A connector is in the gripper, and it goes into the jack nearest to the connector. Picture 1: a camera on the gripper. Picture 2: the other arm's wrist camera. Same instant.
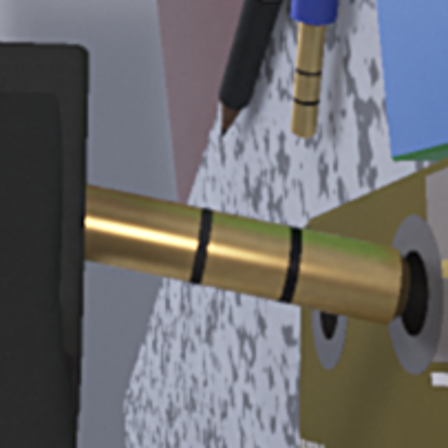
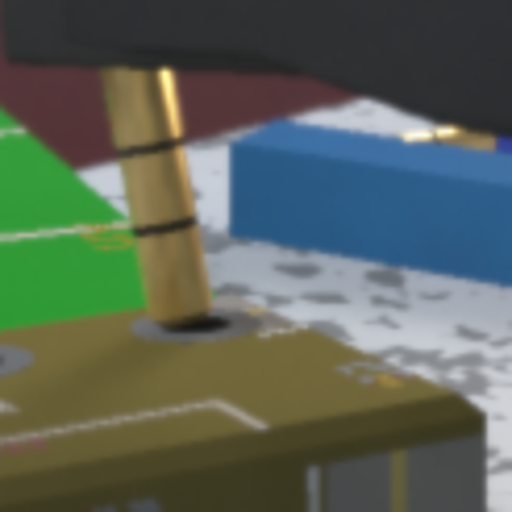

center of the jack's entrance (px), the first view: [413, 292]
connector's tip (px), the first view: [402, 288]
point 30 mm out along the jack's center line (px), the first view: [50, 257]
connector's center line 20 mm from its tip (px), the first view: [165, 238]
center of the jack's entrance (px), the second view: [195, 325]
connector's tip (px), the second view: [182, 321]
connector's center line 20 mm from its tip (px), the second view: [144, 113]
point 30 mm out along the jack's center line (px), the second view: [183, 7]
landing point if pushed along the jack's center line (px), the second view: [182, 326]
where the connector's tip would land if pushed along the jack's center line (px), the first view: [407, 288]
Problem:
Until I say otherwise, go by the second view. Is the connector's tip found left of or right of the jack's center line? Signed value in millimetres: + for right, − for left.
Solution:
-1
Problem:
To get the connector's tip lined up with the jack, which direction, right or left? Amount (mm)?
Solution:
right, 1 mm
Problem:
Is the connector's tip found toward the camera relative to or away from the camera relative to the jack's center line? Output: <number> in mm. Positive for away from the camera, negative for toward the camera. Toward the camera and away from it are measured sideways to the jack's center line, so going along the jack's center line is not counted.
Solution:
0
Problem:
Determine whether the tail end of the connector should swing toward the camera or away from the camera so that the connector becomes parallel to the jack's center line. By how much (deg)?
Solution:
toward, 4°
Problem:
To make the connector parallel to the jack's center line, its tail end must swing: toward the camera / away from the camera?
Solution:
toward
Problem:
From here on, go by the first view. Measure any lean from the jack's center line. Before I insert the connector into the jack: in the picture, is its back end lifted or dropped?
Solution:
Lifted
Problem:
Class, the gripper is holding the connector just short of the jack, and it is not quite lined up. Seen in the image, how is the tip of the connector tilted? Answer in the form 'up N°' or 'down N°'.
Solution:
down 6°
